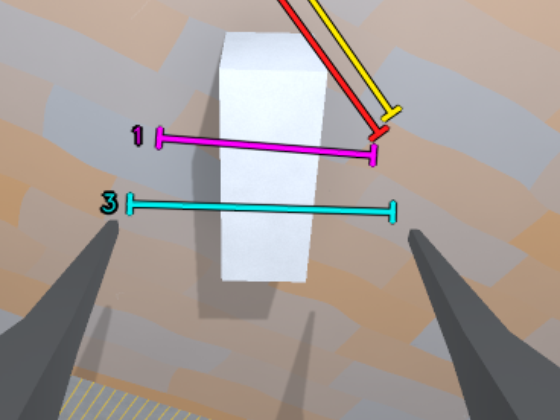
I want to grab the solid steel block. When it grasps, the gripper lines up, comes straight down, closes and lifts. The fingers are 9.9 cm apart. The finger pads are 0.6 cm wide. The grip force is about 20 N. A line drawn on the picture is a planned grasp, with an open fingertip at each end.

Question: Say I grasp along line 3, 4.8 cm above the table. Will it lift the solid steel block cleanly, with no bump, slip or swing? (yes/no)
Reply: no
